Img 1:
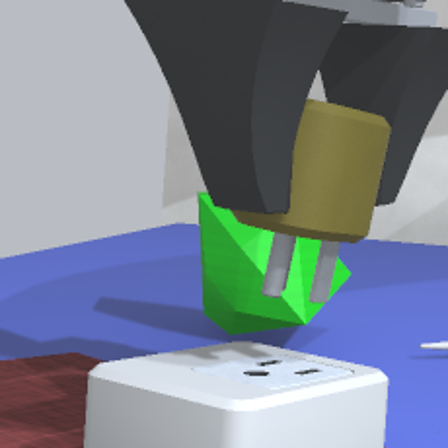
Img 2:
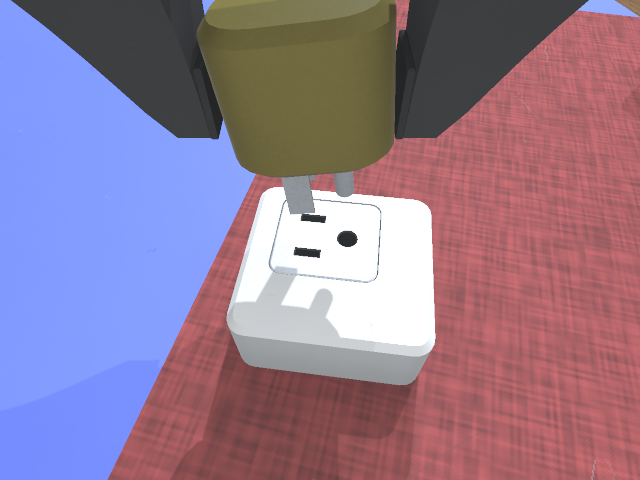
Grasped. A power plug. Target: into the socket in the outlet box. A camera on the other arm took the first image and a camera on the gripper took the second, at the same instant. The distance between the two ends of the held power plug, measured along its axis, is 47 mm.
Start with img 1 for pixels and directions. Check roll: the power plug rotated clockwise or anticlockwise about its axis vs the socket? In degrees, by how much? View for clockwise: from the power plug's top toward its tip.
Anticlockwise, 7.3 degrees

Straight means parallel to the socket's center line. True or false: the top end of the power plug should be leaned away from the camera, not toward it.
False

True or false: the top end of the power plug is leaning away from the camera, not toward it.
True

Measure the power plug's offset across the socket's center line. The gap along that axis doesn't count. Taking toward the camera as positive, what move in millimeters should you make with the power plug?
0.7 mm
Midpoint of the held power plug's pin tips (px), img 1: [284, 296]
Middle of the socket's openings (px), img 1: [273, 370]
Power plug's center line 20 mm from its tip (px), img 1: [302, 215]
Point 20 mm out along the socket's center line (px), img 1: [279, 287]
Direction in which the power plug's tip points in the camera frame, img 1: [-0.21, 0.98, -0.05]
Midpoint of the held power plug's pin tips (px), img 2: [322, 194]
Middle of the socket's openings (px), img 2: [327, 236]
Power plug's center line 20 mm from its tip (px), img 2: [313, 129]
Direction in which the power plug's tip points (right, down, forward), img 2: [0.11, 0.67, 0.73]
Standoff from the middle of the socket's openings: 17.8 mm
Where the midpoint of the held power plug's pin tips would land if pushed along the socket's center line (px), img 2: [322, 234]
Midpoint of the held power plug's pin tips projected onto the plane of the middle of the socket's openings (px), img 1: [279, 369]

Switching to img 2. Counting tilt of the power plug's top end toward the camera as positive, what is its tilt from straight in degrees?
-5.7°

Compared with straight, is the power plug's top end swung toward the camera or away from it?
The top end is swung away from the camera.
